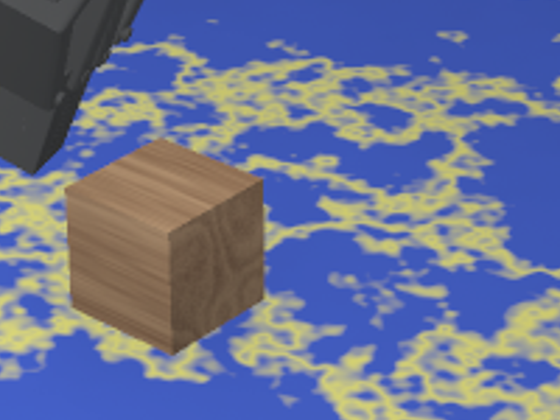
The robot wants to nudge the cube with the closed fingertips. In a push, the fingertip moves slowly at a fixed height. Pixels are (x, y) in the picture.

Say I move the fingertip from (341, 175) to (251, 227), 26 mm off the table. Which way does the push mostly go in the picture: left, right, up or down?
left

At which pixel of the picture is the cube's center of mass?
(166, 244)

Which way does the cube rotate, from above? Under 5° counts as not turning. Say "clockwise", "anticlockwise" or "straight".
clockwise
